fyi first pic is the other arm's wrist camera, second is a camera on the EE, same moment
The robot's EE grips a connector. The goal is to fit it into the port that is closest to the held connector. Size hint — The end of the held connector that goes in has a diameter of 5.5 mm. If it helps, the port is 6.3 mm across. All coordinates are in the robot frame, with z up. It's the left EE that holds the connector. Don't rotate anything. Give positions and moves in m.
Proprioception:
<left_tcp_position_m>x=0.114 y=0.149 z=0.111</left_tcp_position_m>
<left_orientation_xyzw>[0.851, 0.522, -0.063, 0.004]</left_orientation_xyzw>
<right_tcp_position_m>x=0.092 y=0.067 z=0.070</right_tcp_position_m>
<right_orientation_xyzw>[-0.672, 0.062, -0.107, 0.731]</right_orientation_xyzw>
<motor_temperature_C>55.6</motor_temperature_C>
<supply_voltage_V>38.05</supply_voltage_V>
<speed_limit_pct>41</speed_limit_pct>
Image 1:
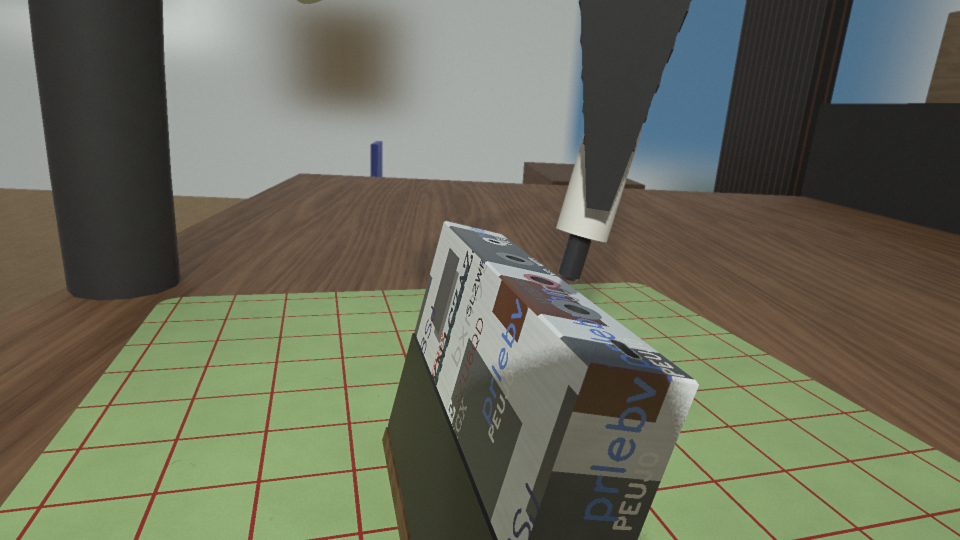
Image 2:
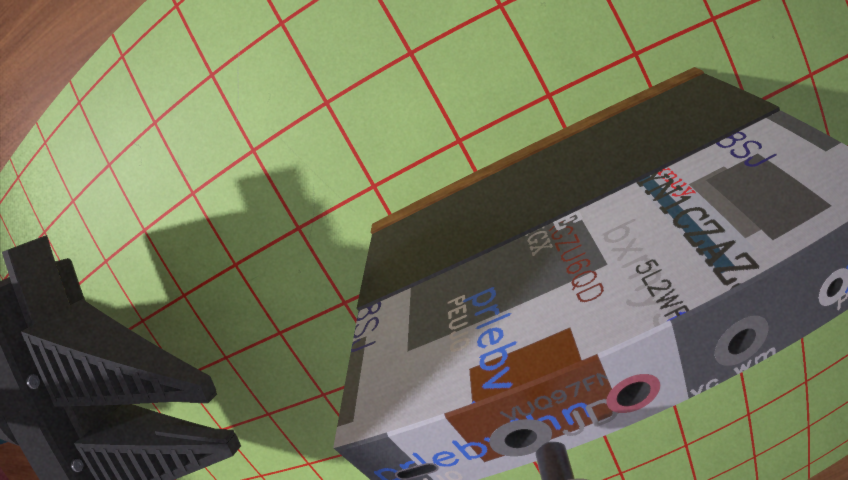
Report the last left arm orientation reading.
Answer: [0.851, 0.522, -0.063, 0.004]

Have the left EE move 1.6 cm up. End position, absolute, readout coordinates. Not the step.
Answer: x=0.114 y=0.149 z=0.127
